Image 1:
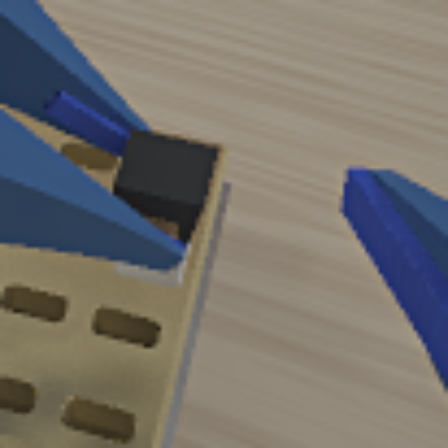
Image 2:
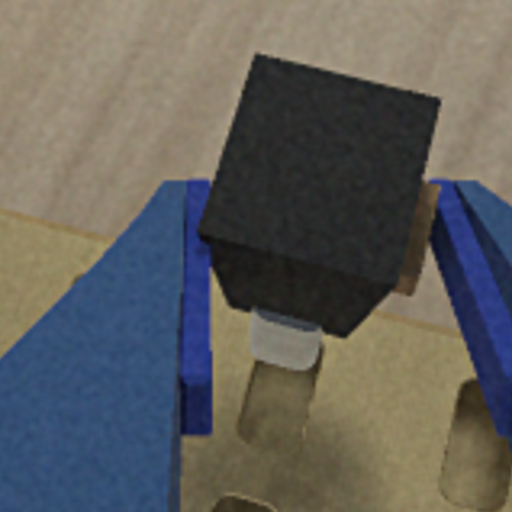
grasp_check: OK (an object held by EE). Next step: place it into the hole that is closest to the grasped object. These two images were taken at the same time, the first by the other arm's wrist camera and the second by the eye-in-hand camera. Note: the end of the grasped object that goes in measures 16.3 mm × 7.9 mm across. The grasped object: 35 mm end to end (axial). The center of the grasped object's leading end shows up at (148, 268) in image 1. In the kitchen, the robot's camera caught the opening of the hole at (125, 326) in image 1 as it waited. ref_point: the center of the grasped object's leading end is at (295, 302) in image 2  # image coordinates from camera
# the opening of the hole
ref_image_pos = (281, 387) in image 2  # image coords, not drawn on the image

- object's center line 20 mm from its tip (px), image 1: (158, 212)
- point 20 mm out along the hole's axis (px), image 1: (134, 278)
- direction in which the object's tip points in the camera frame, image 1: [-0.02, 0.67, 0.75]
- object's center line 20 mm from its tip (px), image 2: (309, 231)
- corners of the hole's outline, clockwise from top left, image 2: (266, 320), (327, 337), (296, 456), (232, 438)
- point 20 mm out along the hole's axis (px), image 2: (290, 337)
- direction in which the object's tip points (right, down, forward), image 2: [0.00, 0.42, 0.91]
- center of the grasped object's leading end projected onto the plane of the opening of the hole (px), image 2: (283, 367)
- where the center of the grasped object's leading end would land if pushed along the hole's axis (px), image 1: (136, 328)
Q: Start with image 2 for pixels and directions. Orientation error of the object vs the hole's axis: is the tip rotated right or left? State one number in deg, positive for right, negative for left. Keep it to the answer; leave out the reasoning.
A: 0
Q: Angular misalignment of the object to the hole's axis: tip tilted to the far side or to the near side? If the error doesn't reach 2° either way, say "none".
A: none
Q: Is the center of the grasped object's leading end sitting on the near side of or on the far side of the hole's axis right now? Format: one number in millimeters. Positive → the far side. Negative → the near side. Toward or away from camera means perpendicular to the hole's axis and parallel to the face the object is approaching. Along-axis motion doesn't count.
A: 3
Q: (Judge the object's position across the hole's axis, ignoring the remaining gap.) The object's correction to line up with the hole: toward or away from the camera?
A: Toward
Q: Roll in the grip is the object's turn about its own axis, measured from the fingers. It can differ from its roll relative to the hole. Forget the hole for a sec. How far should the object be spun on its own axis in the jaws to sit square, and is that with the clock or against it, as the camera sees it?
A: 16 degrees against the clock
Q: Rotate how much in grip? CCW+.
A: +16°
